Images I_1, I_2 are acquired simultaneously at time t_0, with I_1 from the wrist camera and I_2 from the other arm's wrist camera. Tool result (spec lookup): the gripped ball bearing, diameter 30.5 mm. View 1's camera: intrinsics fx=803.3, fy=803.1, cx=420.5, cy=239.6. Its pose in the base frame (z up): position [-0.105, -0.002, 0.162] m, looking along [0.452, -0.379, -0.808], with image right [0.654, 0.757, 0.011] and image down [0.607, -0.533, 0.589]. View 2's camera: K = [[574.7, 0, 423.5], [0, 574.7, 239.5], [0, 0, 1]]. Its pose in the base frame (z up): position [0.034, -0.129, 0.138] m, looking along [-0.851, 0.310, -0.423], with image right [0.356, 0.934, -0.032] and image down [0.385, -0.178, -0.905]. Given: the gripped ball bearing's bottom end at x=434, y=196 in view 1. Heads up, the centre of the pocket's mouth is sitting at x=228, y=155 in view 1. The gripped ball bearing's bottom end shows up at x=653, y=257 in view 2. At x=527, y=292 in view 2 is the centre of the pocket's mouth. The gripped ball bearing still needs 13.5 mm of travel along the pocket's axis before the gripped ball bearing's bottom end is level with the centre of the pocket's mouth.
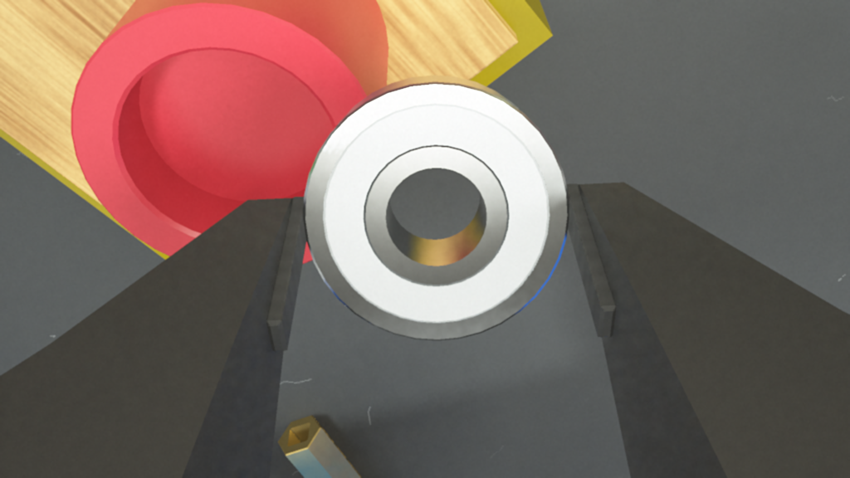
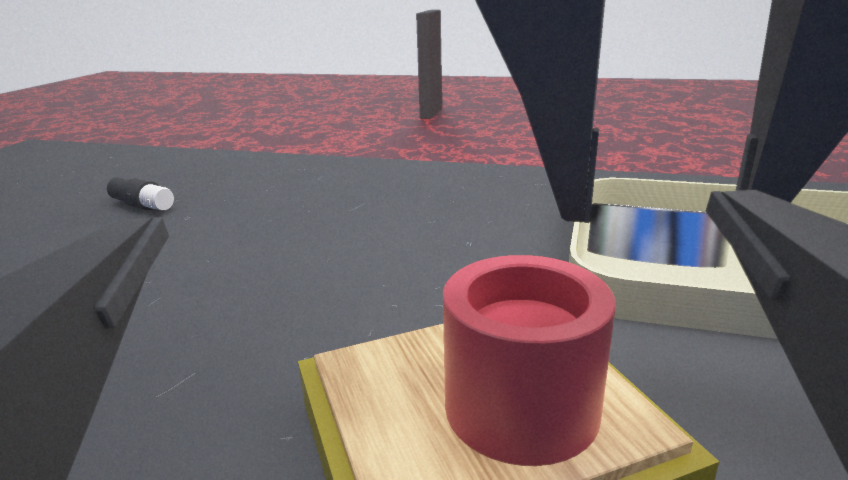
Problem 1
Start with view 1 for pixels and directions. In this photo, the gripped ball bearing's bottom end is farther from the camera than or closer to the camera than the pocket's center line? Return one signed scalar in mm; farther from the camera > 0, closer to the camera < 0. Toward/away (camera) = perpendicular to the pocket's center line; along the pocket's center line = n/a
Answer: -7.5

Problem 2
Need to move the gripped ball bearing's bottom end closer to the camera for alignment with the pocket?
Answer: no

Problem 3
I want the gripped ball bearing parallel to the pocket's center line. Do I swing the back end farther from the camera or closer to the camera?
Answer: farther

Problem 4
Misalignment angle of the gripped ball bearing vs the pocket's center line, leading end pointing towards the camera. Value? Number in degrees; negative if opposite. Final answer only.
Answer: -20

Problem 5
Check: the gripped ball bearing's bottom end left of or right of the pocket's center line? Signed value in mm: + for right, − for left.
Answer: 28.1

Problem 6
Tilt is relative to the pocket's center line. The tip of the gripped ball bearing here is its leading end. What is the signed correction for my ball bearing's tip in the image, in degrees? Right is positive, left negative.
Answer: -5°

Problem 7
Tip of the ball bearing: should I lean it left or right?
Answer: Left.
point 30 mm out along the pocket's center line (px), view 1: x=180, y=289
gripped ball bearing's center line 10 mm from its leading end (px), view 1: x=436, y=214
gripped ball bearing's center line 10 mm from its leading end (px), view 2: x=658, y=215
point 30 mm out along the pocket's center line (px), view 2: x=532, y=182
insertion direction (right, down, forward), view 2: [0.03, 0.91, 0.42]
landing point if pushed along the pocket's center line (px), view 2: x=646, y=306
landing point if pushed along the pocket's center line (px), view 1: x=432, y=144
